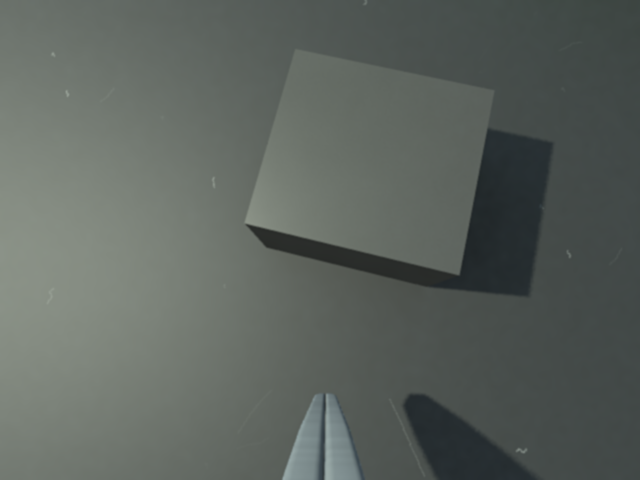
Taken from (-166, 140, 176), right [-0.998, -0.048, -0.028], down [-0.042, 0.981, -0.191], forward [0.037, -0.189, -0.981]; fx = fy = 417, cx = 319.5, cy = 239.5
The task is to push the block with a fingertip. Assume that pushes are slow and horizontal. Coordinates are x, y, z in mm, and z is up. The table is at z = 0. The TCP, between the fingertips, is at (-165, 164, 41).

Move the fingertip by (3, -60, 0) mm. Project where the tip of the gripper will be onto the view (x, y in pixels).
(323, 207)

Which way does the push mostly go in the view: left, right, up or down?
up

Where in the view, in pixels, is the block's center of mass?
(366, 178)

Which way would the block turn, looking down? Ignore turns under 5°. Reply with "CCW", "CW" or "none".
CW

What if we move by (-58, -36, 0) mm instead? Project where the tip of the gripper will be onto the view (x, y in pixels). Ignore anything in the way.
(512, 290)

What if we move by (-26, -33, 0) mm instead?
(412, 294)

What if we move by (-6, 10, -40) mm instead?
(340, 407)

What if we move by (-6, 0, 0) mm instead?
(343, 399)

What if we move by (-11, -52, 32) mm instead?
(377, 207)

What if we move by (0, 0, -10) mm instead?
(326, 392)

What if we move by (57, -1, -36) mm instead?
(183, 370)
